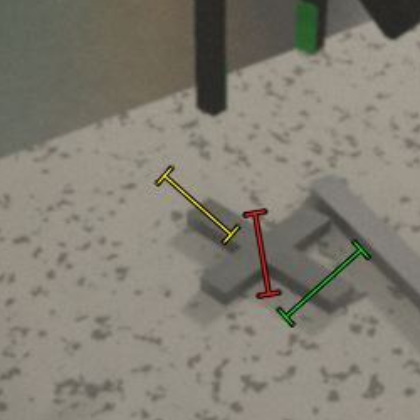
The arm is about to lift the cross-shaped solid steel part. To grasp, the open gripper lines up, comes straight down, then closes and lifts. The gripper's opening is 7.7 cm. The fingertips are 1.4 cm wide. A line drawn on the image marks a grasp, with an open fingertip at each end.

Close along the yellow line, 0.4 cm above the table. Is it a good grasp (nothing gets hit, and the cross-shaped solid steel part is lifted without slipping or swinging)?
No
